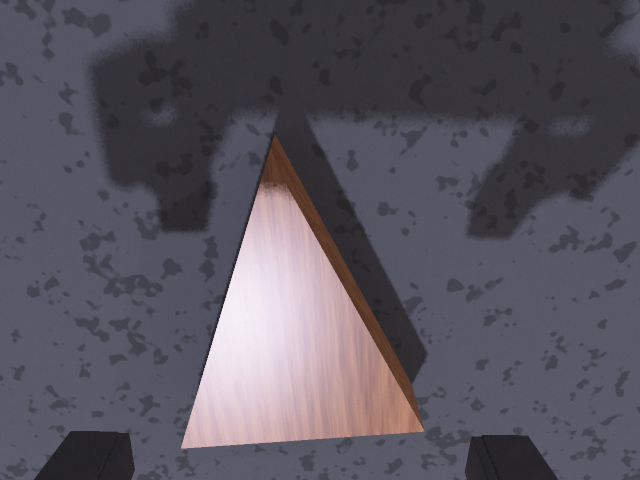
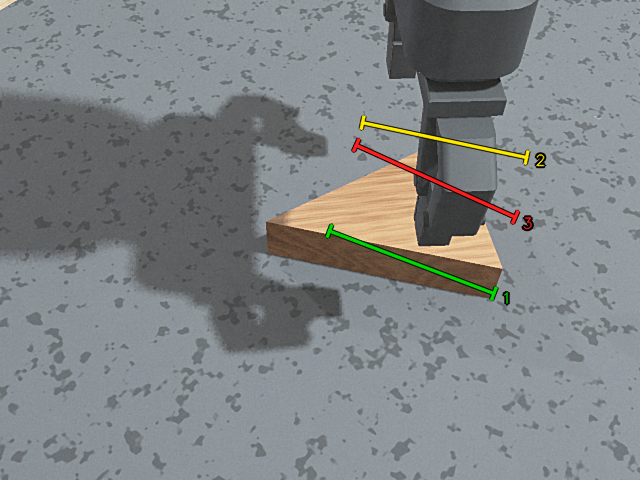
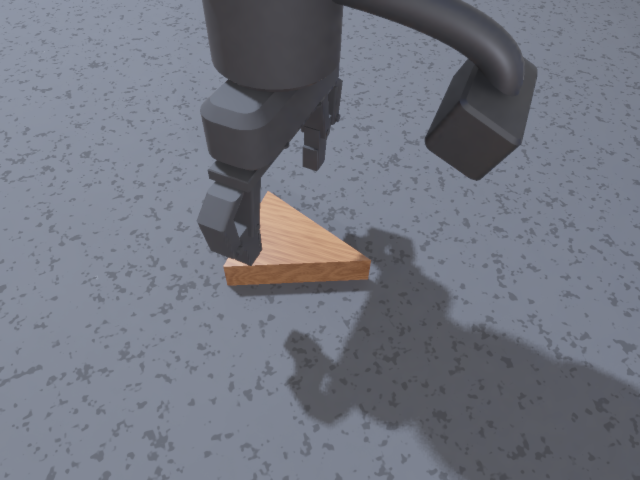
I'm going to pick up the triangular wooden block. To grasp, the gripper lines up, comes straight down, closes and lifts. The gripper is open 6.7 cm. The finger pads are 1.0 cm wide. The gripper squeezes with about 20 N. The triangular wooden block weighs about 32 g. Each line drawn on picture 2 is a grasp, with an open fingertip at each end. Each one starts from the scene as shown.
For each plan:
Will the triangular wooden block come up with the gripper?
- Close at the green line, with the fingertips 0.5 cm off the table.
No.
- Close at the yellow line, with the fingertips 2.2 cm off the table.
No.
